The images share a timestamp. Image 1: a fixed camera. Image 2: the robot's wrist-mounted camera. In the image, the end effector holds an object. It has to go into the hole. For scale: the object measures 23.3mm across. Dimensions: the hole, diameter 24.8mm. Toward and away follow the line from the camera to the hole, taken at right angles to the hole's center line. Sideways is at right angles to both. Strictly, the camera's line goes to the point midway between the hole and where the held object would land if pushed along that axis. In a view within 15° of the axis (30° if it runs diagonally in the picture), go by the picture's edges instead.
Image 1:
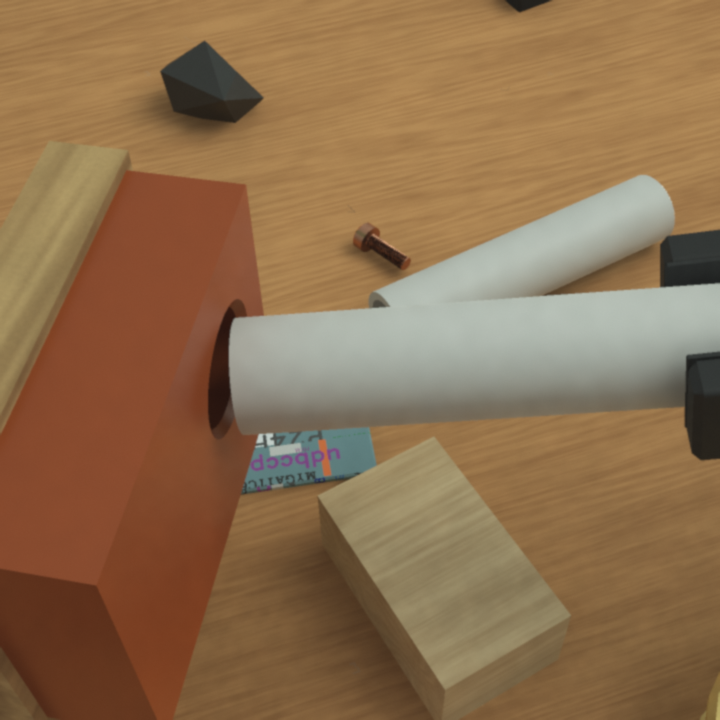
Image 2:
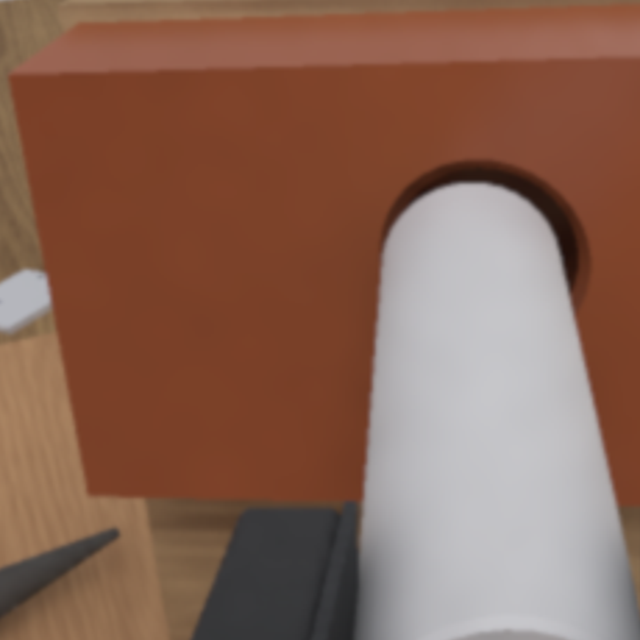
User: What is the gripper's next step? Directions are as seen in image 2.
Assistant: Tilt the object's rear end 9° left and 9° to the far side, pivoting on its tip. Shift the object 1.2 mm right and 0.6 mm to the near side. Then push it straight in.
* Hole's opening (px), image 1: (229, 369)
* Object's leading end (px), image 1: (240, 376)
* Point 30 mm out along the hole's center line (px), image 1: (377, 390)
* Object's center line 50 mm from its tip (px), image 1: (493, 359)
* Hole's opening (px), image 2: (484, 259)
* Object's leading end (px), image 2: (471, 268)
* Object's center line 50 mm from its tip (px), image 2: (483, 433)
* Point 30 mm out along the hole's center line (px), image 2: (441, 365)
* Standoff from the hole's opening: 2.7 mm
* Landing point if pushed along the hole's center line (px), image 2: (474, 260)
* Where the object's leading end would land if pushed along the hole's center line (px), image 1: (227, 374)
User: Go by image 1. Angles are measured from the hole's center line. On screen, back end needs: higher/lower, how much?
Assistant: Lower, 12°
